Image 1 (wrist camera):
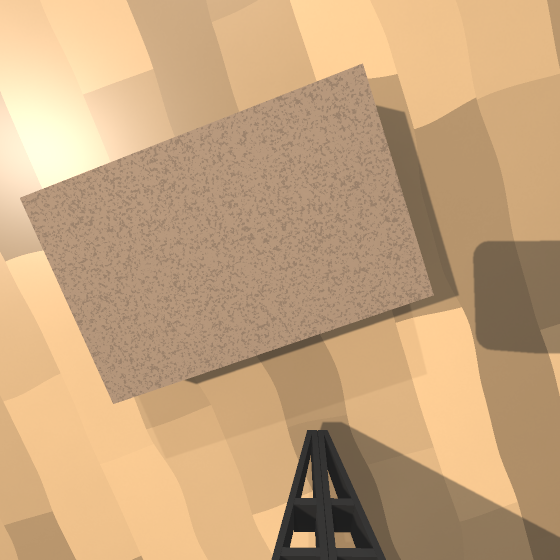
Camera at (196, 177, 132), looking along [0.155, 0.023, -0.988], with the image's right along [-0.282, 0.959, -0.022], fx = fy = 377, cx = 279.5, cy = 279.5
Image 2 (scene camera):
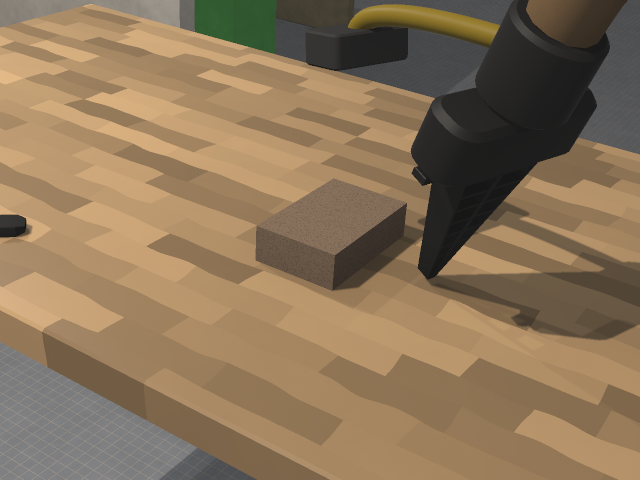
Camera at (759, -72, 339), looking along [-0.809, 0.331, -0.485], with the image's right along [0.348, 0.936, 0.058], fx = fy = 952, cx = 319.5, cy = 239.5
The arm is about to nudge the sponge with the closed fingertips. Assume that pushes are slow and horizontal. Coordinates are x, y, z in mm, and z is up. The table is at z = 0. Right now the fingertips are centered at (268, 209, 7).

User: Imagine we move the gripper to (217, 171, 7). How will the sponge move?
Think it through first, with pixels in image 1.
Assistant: The push goes from (316, 440) to (251, 276).
In image 1, it goes mostly up.
The center of mass is at (235, 243).
The push's line passes through the center of mass.
Pushing up, through the center of mass, slides it with almost no turn.
Answer: It slides along with almost no turn.
